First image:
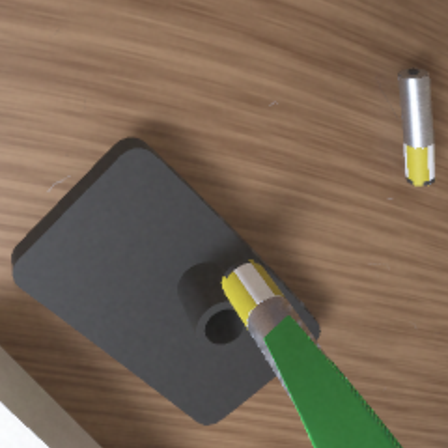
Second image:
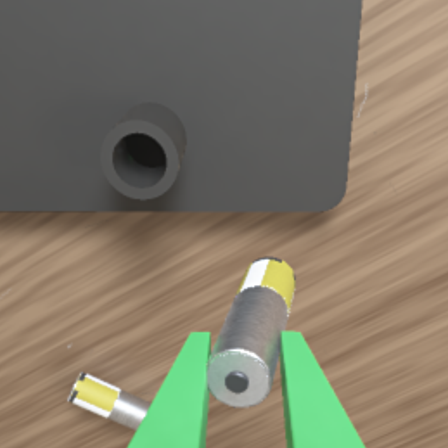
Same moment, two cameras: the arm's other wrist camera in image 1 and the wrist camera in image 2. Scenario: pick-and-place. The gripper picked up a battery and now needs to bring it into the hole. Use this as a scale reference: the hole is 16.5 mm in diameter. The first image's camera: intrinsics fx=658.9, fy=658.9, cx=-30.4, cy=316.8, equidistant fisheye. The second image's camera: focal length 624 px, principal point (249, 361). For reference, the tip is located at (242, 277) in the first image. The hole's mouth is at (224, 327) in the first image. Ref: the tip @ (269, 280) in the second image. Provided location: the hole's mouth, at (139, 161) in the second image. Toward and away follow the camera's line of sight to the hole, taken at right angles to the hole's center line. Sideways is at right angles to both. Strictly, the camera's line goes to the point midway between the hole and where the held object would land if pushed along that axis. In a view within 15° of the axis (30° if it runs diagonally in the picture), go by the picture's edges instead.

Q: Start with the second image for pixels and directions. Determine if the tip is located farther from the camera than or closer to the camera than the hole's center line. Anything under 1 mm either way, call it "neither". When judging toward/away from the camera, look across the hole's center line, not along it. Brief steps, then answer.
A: The second image: tip at (269, 280), hole at (139, 161)
The first image: tip at (242, 277), hole at (224, 327)
Let g be the gap along the axis, d the offset away from the second image's camera, and s the offset to the right in the second image
s ≈ 42.5 mm
In the second image it looks 8.1 mm out along the axis: 0.28 g + 0.89 d - 0.36 s = 8.1
In the first image it looks -10.6 mm out along the axis: 0.63 g - 0.05 d - 0.77 s = -10.6
Solving: g = 36.3 mm, d = 14.9 mm
Answer: farther
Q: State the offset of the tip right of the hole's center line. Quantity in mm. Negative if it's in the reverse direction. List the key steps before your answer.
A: Tip at (269, 280), hole at (139, 161)
Gap along the axis ≈ 36.4 mm
Pushed straight in, it lands at (265, 234)
Its miss has a component of 136.9 px right
Scale that way ≈ 3.22 px/mm
Offset = 136.9 / 3.22 = 42.5 mm
Answer: 42.5
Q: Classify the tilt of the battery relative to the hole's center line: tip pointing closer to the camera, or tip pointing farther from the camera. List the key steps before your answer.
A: Tip at (269, 280)
50 mm back along its center line: (237, 380)
If it were straight, that would be at (278, 381)
The difference has a component of 7.5 px farther from the camera
At about 4.13 px/mm, that's 7.5 / 4.13 = 1.8 mm
Its tail end leans asin(1.8 / 50) = 2° that way, so its tip points closer to the camera
Answer: closer
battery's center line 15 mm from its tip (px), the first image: (263, 308)
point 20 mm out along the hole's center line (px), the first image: (240, 357)
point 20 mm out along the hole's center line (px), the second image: (129, 179)
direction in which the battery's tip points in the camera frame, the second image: [0.16, -0.52, 0.84]
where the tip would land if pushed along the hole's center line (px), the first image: (208, 226)
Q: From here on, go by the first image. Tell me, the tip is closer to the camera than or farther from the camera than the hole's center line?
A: closer
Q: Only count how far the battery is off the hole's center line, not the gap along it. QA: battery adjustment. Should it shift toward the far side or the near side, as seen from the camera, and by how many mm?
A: Far side, 42.8 mm
